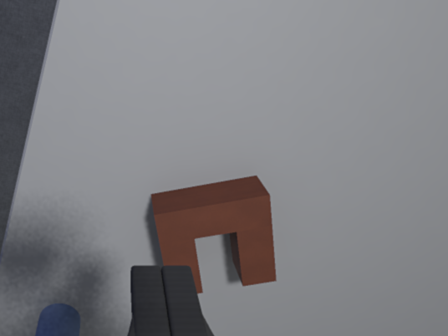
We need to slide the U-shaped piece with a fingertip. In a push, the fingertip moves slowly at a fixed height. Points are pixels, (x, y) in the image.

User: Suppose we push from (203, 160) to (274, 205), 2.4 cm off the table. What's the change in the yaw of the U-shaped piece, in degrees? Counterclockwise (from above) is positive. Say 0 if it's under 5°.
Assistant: -17
